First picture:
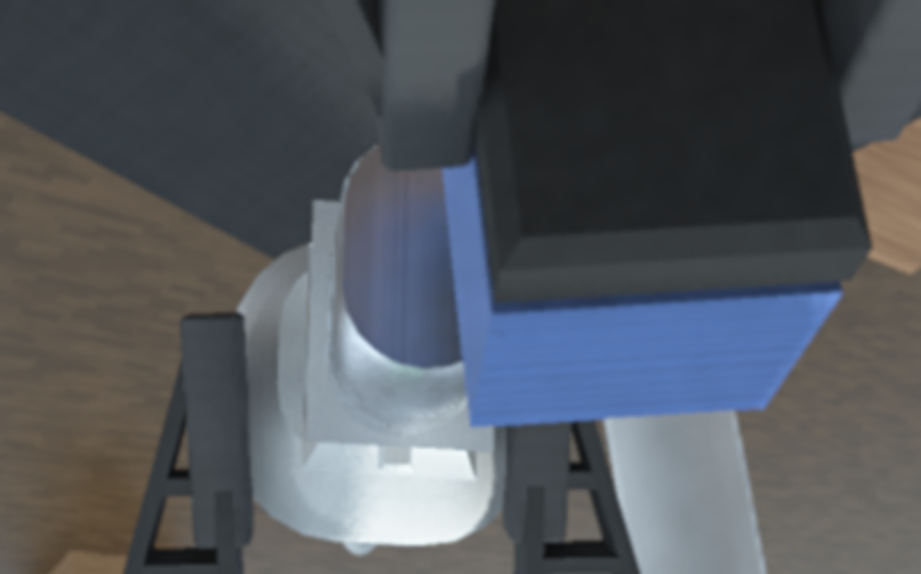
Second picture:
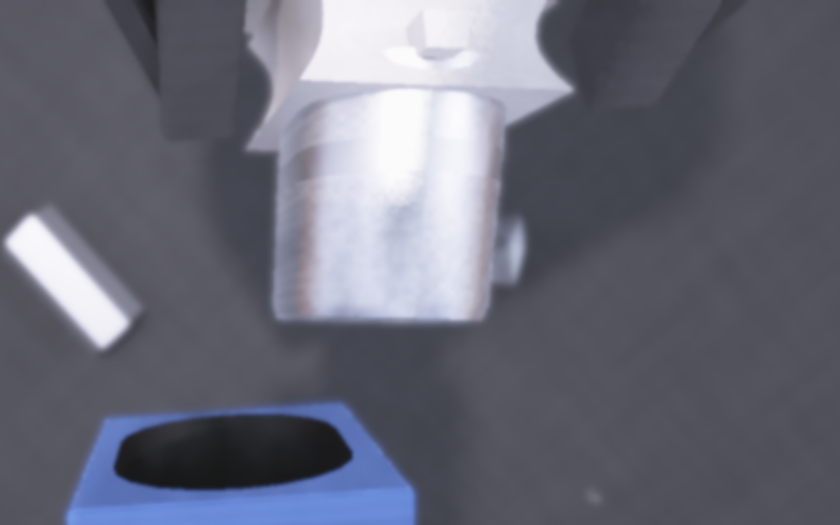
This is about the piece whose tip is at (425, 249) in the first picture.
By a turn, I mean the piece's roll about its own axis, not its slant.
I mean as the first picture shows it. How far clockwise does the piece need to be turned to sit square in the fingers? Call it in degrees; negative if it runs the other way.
-3
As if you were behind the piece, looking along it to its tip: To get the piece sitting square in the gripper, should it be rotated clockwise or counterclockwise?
clockwise
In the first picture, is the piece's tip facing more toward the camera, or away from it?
toward
